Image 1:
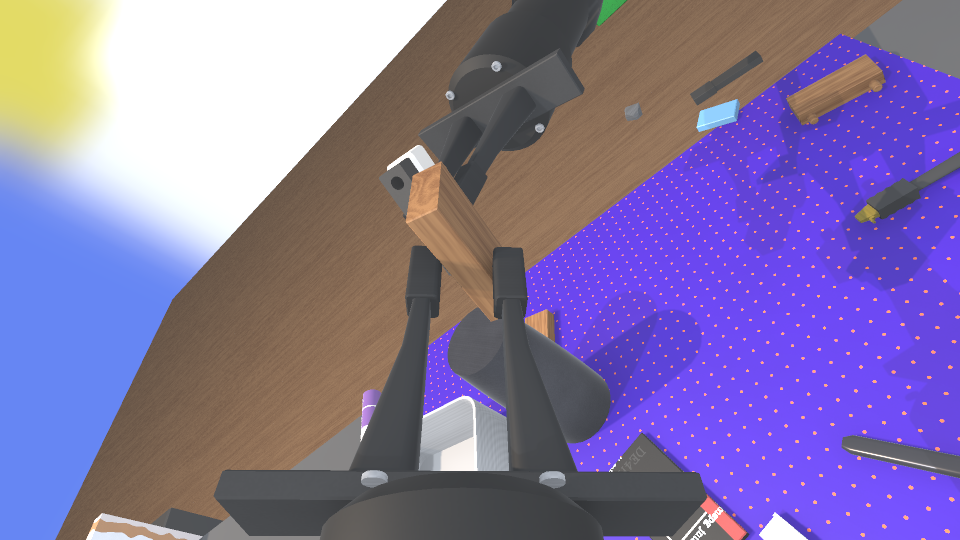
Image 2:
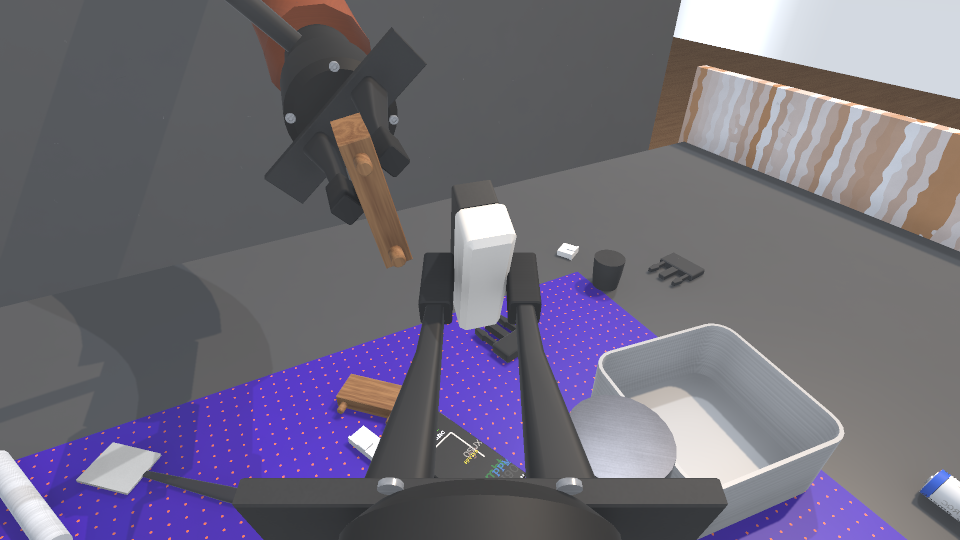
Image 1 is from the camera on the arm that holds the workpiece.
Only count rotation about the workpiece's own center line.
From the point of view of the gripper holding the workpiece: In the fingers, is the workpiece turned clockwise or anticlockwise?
Anticlockwise
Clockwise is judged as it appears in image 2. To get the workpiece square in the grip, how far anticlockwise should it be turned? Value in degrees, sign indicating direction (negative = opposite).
31
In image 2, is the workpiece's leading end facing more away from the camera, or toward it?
Toward
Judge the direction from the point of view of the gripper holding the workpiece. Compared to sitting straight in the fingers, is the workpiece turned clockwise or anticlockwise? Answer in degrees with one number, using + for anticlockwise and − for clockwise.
31
